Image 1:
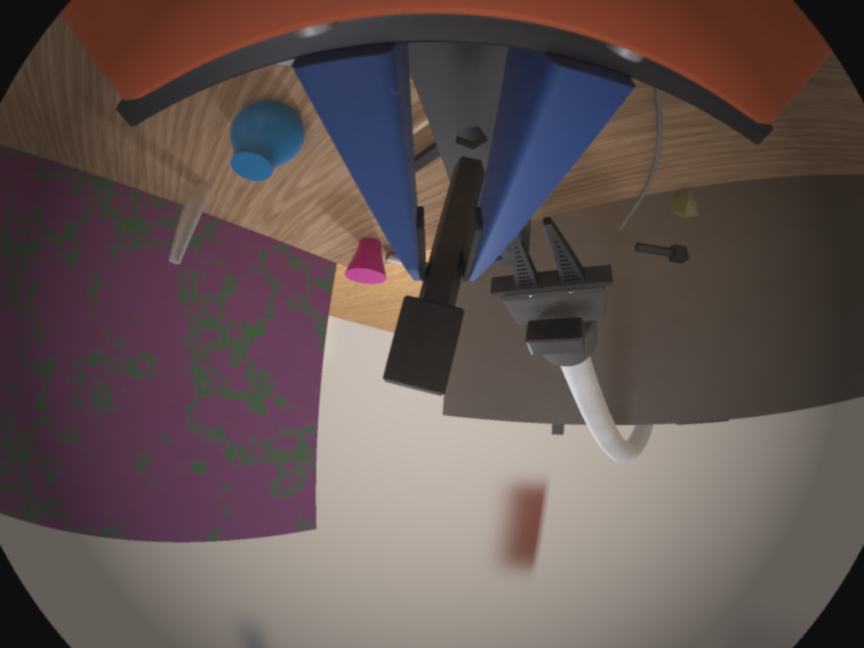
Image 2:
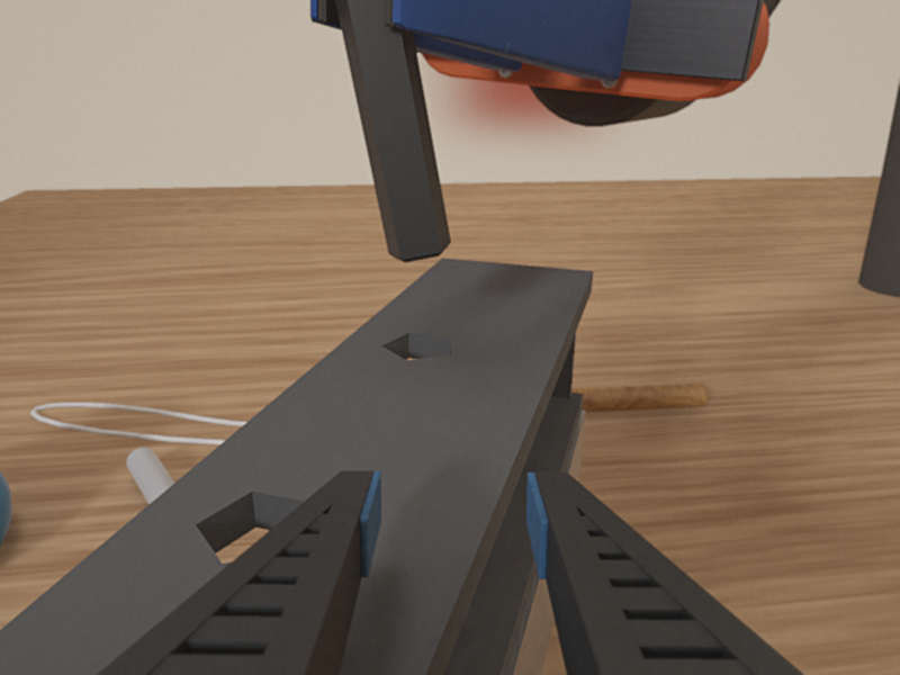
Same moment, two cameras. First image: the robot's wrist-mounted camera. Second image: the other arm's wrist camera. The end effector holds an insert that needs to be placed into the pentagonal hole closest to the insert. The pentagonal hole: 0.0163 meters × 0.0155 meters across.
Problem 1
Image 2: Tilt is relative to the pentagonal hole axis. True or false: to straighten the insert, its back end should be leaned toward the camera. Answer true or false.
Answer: true
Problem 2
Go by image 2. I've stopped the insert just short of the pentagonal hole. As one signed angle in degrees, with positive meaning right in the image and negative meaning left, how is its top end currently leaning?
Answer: -10°
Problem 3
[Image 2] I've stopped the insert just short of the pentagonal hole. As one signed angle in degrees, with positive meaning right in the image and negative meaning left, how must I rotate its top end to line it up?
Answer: 10°
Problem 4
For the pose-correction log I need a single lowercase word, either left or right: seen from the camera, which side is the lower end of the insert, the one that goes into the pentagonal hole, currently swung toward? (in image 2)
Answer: right
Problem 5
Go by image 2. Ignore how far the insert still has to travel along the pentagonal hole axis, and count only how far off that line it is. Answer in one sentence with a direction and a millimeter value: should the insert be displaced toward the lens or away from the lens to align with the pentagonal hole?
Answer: It should be displaced 1.5 mm toward the lens.
